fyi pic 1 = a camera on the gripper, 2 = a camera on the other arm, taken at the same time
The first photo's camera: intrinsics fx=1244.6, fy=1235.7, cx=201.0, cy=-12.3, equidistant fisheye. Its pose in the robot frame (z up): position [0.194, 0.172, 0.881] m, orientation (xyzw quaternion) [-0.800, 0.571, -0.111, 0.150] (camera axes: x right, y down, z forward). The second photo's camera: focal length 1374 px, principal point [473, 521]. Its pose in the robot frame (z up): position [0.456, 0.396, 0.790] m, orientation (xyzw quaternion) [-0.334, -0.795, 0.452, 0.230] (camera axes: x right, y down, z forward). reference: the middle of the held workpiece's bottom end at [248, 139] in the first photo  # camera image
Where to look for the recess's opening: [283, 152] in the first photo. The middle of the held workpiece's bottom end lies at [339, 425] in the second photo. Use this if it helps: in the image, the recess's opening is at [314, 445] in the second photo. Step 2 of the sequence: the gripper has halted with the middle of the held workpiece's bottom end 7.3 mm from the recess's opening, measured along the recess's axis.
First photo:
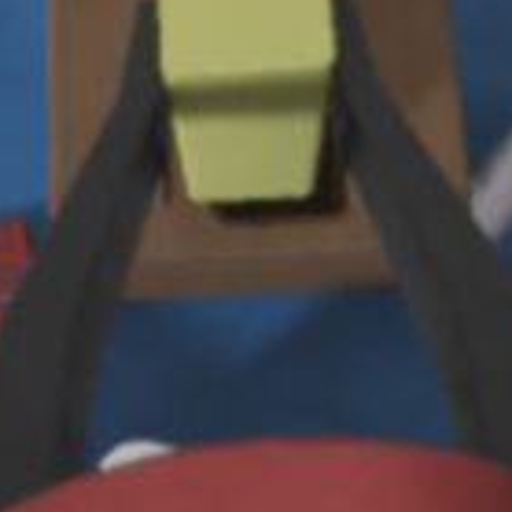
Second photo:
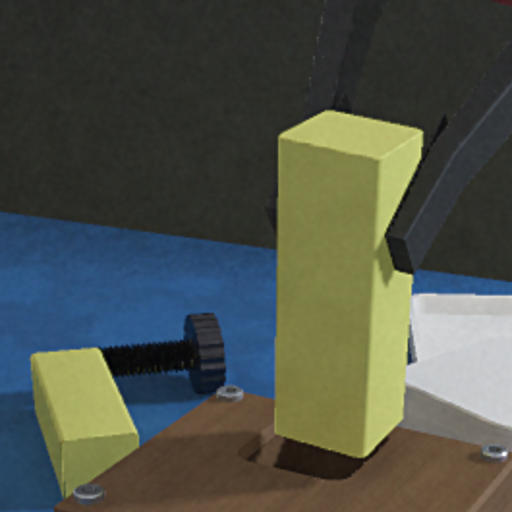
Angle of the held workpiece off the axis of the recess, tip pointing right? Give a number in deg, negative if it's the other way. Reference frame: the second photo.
-1
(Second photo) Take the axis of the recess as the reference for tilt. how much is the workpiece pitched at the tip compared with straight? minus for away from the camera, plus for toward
-4°
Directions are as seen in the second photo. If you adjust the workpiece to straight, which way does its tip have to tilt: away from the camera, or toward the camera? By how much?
Toward the camera, 4 degrees
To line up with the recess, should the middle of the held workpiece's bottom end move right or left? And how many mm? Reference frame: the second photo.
5.9 mm left
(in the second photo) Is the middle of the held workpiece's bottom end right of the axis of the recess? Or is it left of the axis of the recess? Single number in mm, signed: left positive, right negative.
-5.9
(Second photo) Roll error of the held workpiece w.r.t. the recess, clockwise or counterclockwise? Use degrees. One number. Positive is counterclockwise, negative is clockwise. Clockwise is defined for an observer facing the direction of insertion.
0
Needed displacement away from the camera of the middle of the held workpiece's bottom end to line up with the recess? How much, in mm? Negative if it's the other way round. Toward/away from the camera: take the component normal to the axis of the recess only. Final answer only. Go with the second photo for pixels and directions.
4.0
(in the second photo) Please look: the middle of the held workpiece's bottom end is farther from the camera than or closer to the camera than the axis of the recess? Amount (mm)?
4.0 mm closer
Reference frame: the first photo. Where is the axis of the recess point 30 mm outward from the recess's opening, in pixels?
[295, 110]
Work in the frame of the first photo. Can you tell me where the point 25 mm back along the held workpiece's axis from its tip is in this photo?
[247, 96]
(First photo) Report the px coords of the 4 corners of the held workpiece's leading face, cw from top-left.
[185, 85], [306, 79], [314, 195], [189, 201]
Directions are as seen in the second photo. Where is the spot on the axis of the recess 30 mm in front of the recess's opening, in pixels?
[315, 328]
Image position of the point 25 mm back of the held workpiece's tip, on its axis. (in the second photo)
[343, 328]
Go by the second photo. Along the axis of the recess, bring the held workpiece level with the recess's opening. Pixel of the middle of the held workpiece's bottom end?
[339, 453]
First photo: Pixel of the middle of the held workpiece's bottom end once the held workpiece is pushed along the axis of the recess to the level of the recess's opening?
[247, 148]
